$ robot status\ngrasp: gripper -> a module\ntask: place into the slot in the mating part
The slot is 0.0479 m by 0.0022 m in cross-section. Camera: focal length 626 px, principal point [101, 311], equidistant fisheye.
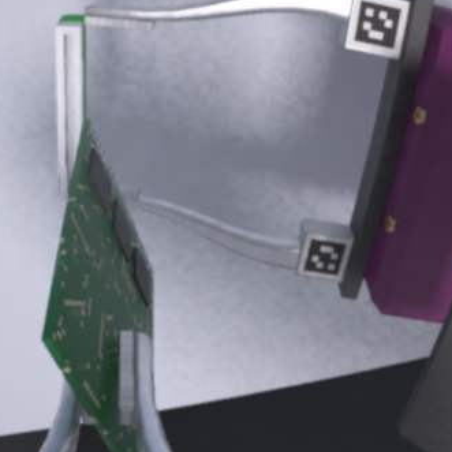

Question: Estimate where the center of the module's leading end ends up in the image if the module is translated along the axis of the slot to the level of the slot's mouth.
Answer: [121, 155]

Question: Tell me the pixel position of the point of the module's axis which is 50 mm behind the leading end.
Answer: [111, 348]

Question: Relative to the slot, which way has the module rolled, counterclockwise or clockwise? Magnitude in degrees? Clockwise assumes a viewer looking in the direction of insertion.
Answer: counterclockwise, 20°

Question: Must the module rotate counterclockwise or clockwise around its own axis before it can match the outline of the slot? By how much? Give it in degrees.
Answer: clockwise, 20°

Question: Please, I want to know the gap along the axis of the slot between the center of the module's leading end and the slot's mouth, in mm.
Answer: 31.3 mm

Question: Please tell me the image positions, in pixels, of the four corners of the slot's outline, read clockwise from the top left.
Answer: [64, 34], [72, 34], [74, 192], [67, 192]

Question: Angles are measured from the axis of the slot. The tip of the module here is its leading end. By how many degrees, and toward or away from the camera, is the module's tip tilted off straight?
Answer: 8 degrees, toward the camera.

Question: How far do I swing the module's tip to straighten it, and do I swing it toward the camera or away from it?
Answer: 8°, away from the camera

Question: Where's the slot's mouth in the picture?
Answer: [69, 116]

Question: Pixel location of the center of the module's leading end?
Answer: [121, 200]

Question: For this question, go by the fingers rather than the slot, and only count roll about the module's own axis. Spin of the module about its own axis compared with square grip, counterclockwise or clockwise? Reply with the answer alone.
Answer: counterclockwise

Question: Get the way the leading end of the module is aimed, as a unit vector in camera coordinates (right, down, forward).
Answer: [0.06, -0.68, 0.73]

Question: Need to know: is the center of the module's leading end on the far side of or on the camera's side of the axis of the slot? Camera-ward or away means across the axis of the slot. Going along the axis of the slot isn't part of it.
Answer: far side

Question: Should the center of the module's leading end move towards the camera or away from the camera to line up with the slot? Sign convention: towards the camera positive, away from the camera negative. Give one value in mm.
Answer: +10.0
